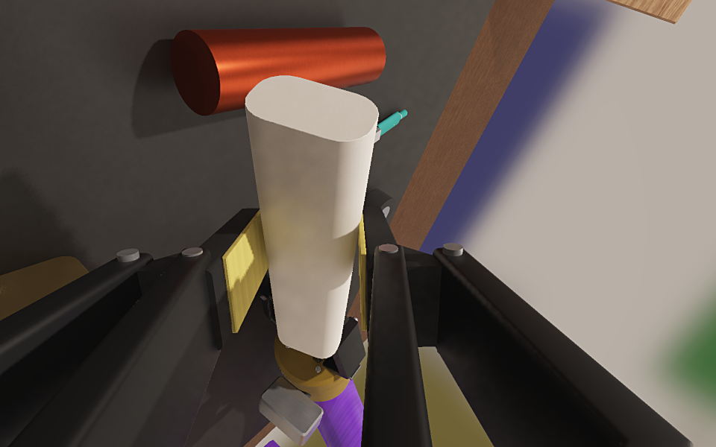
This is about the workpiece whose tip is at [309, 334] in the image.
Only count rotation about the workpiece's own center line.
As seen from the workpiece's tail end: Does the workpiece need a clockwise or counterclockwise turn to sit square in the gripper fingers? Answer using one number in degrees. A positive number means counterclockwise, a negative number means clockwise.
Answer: 20
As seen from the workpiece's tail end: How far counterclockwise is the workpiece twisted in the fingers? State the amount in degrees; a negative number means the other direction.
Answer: -20
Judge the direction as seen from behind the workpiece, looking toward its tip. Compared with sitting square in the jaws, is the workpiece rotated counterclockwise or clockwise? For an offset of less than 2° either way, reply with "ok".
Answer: clockwise
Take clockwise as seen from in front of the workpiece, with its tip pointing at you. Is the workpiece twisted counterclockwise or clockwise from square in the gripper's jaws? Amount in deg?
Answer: counterclockwise, 20°
